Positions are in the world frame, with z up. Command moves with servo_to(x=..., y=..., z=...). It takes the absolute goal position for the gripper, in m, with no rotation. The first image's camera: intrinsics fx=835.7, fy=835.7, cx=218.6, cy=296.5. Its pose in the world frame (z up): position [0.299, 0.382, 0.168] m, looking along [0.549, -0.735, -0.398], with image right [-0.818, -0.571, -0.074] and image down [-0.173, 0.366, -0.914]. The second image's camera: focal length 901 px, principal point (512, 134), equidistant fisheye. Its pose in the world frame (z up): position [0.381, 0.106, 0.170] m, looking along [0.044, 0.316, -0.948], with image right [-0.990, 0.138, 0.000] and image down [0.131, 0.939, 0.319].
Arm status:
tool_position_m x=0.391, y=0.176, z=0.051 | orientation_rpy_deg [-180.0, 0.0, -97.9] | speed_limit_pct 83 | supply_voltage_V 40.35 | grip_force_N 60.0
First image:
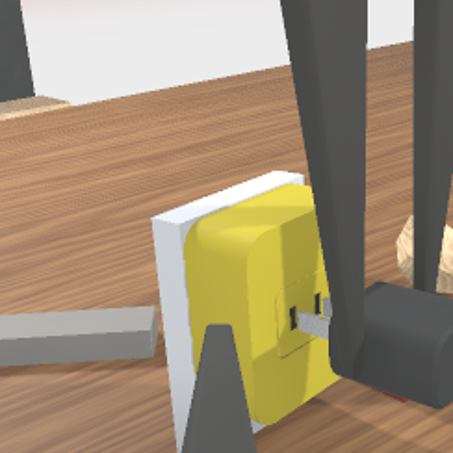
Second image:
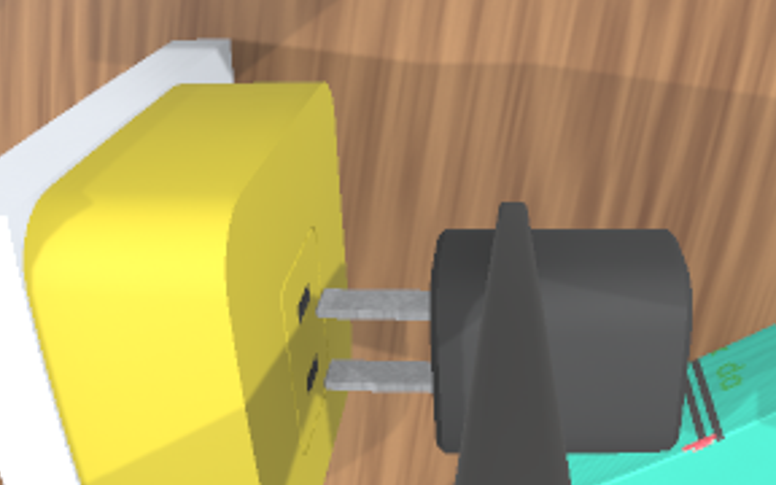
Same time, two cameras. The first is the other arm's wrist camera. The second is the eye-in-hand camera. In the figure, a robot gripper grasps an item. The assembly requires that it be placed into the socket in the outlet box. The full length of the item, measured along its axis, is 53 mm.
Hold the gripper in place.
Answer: servo_to(x=0.391, y=0.176, z=0.051)
